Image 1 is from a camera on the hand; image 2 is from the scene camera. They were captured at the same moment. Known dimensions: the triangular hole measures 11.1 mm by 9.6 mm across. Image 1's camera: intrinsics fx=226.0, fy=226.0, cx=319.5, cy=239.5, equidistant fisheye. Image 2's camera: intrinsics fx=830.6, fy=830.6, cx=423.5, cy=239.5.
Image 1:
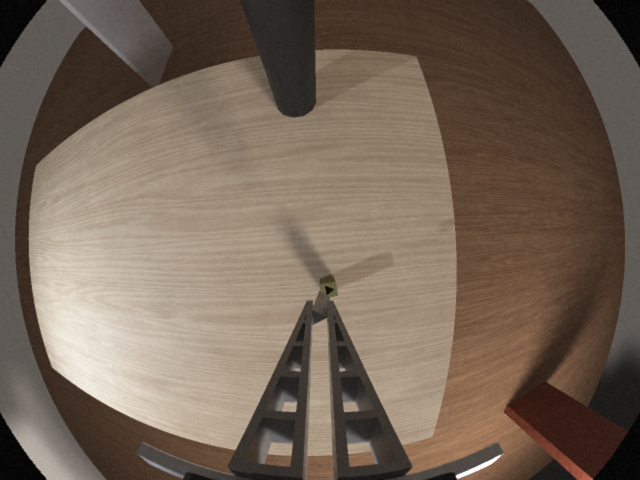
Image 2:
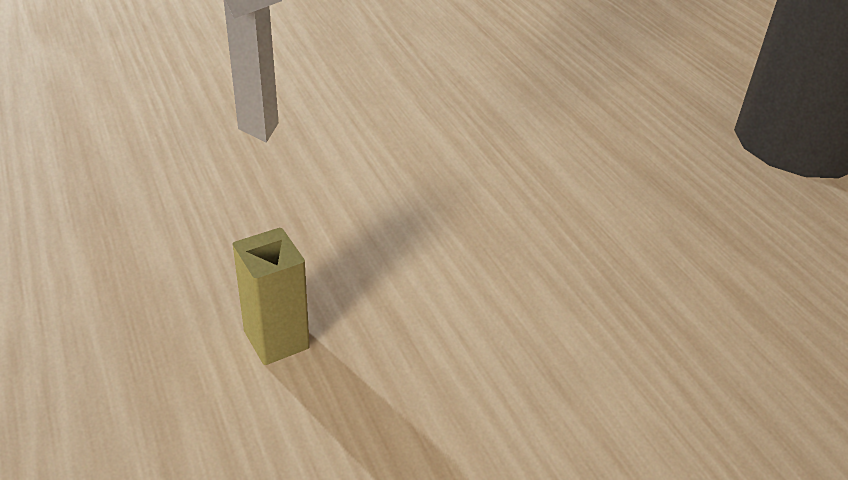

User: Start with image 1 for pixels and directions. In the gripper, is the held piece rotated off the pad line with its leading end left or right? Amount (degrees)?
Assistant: 4 degrees right
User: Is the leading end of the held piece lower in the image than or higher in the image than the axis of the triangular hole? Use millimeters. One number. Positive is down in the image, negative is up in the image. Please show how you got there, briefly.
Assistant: Leading end at (323, 296), triangular hole at (328, 290)
Gap along the axis ≈ 35.7 mm
Pushed straight in, it lands at (322, 288)
Its miss has a component of 2.0 px up in the image
Scale that way ≈ 0.96 px/mm
Offset = 2.0 / 0.96 = 2.1 mm
=> -2.1
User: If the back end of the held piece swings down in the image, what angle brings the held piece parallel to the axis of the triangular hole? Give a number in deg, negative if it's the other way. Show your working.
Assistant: Leading end at (323, 296)
50 mm back along its center line: (318, 313)
If it were straight, that would be at (324, 314)
The difference has a component of 0.7 px up in the image
At about 1.45 px/mm, that's 0.7 / 1.45 = 0.5 mm
Its back end leans asin(0.5 / 50) = 1° that way, so its leading end points down in the image
=> 1
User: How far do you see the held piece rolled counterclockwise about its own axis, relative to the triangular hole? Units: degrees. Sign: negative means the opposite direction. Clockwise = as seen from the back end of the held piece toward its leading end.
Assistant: -10
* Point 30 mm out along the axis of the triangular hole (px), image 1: (330, 297)
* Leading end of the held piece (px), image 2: (261, 131)
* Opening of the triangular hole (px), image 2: (268, 252)
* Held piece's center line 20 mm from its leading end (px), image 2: (254, 59)
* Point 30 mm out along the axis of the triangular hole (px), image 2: (260, 164)
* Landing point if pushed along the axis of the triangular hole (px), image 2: (270, 236)
